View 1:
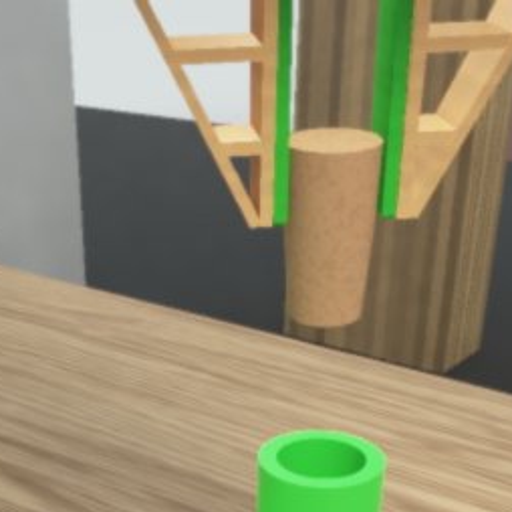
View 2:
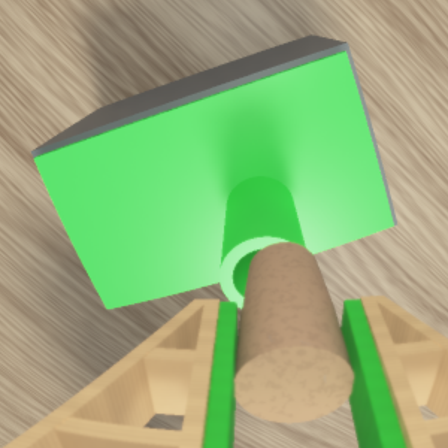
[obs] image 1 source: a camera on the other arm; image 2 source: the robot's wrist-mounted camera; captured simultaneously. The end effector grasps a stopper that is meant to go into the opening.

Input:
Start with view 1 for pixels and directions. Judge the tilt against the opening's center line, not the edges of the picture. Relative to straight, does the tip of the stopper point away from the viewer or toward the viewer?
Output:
away
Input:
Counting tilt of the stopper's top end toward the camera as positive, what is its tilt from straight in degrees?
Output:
3°
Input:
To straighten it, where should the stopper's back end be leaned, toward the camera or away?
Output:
It should be leaned away from the camera.
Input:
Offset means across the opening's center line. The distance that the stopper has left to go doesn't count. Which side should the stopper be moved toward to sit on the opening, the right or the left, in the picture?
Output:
right
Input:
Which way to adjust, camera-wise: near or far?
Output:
Near.
